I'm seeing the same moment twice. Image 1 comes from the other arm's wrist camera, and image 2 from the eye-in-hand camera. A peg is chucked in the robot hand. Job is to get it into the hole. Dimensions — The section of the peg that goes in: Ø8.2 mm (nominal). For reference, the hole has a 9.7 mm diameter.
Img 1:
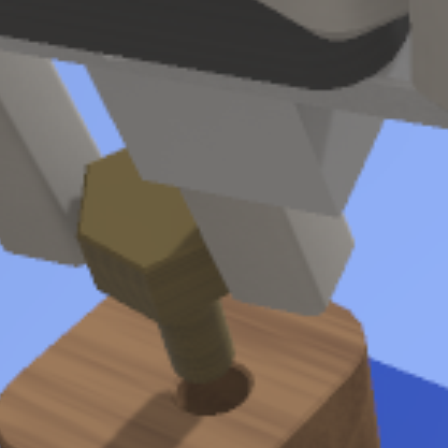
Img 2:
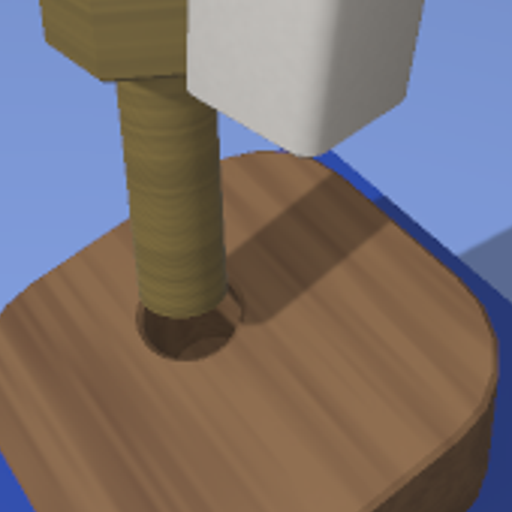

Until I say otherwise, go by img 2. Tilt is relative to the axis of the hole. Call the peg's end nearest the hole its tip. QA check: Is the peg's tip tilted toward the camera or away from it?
The tip is tilted 18° toward the camera.

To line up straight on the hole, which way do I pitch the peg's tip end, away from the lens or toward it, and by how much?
Away from the lens, 18°

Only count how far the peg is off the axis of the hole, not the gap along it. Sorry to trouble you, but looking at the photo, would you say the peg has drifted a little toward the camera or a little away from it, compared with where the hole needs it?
toward

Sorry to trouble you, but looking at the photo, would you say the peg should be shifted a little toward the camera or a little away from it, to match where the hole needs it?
away
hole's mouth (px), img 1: (212, 387)
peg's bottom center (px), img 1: (202, 354)
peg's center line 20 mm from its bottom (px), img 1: (177, 277)
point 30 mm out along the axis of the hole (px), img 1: (174, 200)
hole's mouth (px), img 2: (190, 311)
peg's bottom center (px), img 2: (182, 289)
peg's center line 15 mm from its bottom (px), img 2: (171, 147)
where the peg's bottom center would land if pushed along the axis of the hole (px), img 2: (193, 317)
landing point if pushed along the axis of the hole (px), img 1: (208, 384)

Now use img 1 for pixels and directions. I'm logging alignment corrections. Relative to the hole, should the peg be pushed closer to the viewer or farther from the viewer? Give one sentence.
It should be pushed closer to the viewer.

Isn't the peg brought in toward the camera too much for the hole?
No
